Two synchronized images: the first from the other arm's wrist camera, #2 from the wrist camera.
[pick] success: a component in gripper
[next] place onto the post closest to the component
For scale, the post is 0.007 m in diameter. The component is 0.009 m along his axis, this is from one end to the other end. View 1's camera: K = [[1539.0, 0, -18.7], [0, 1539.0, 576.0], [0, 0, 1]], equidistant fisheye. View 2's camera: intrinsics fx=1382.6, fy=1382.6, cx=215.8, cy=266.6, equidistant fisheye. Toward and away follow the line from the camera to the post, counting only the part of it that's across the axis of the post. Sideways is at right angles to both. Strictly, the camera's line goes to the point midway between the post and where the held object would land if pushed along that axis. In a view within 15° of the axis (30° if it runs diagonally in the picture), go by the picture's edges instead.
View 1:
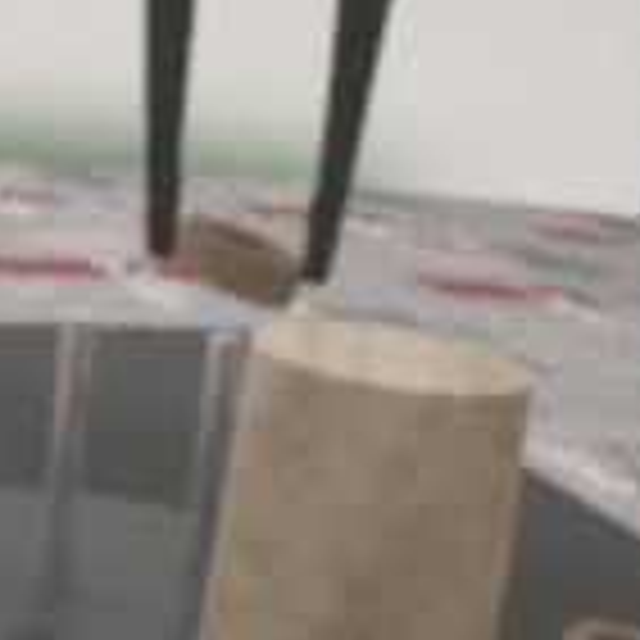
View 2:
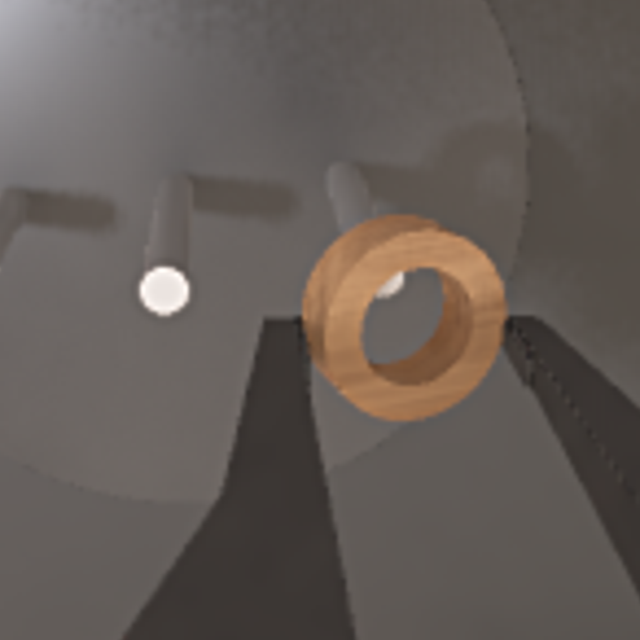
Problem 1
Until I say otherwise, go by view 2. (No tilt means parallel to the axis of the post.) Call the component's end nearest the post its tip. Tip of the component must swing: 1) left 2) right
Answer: 2
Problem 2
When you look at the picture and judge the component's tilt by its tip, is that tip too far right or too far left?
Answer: The tip is too far left.
